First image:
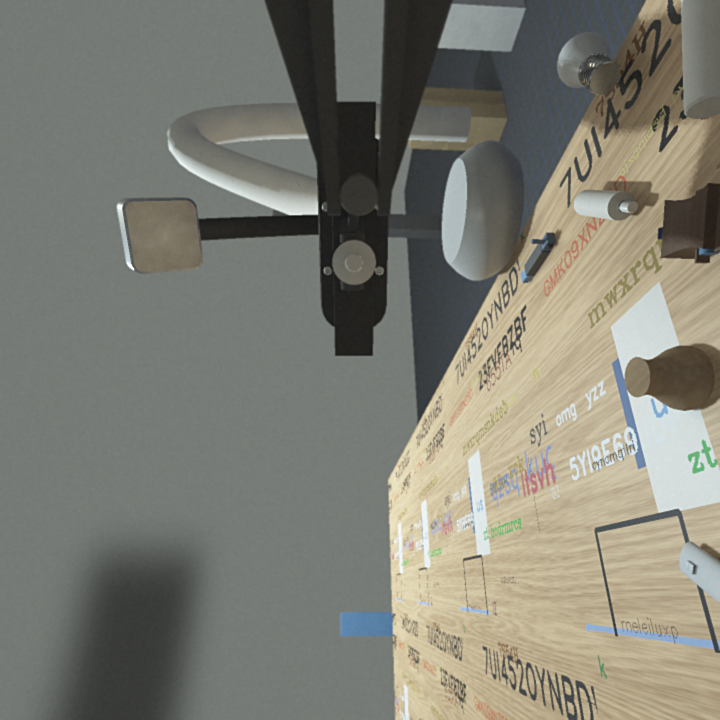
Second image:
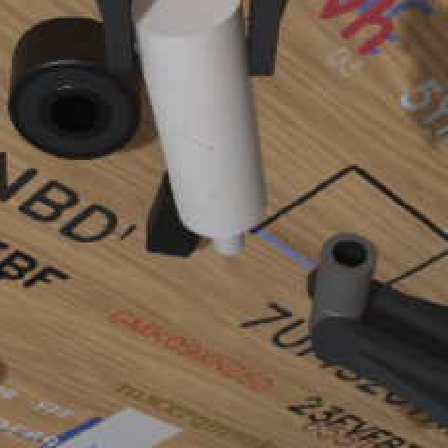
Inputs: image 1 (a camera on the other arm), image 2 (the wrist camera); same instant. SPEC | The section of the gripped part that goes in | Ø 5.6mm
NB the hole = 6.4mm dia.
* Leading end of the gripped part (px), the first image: (354, 262)
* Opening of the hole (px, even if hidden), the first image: (359, 191)
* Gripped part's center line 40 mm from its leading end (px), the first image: (354, 262)
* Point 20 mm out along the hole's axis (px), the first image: (359, 189)
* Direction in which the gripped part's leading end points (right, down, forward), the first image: [0.01, 0.22, -0.98]
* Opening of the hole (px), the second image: (349, 253)
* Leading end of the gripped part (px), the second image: (230, 243)
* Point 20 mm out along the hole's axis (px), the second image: (368, 173)
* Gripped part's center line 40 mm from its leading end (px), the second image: (195, 58)
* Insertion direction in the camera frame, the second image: [-0.03, 0.53, 0.85]
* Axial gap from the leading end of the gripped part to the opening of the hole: 4.1 mm
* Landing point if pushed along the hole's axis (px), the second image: (229, 258)
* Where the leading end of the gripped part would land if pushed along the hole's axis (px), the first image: (354, 265)
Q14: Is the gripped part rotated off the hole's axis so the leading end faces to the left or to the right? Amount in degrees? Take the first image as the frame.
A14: Right, 1 degree
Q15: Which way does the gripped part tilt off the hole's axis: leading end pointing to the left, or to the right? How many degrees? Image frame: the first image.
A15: Right, 1 degree
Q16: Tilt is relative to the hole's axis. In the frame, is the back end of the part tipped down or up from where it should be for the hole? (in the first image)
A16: down
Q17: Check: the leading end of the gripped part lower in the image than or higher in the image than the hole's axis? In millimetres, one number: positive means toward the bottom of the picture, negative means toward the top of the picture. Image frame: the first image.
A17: +21.8
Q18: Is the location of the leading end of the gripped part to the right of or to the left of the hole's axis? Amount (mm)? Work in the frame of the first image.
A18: Left, 1.6 mm
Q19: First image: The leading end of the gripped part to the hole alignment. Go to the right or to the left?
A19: Right
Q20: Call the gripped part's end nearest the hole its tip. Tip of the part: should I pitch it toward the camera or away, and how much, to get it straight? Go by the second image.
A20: Toward, 2°
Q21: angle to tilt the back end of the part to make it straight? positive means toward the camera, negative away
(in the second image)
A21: -2°
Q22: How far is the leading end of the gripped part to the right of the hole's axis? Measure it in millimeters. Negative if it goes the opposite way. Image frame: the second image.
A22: -21.2
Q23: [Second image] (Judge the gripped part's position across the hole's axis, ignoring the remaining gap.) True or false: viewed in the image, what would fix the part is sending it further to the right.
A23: True
